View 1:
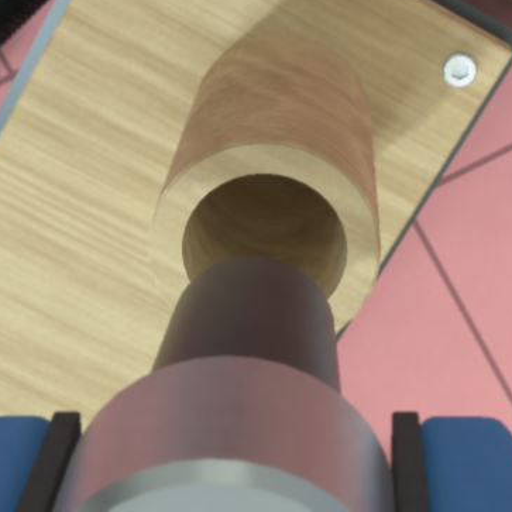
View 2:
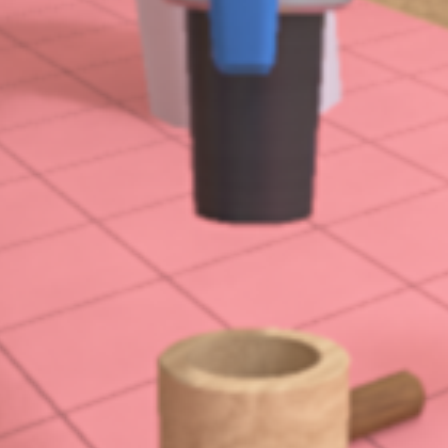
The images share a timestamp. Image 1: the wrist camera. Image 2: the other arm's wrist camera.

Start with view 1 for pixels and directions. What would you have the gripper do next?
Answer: It's lined up and straight, so guide it straight in.
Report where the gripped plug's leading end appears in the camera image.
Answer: x=253, y=331
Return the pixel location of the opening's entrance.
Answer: x=264, y=251
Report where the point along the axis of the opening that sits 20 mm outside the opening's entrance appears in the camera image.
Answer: x=253, y=338
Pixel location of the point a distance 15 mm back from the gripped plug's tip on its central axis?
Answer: x=242, y=416
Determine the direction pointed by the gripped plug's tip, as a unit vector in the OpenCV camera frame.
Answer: [-0.02, -0.30, 0.95]
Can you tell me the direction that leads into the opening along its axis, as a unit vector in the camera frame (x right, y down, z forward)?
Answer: [-0.02, -0.30, 0.95]
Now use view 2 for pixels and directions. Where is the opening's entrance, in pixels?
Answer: x=254, y=356
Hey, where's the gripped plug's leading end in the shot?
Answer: x=253, y=212
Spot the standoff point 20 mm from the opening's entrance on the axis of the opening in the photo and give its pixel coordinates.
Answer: x=256, y=206
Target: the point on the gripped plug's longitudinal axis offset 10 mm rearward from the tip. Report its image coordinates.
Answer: x=254, y=134
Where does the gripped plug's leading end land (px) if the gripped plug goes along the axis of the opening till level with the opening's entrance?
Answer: x=252, y=356
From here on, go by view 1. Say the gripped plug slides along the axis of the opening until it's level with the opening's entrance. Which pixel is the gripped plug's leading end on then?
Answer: x=264, y=248
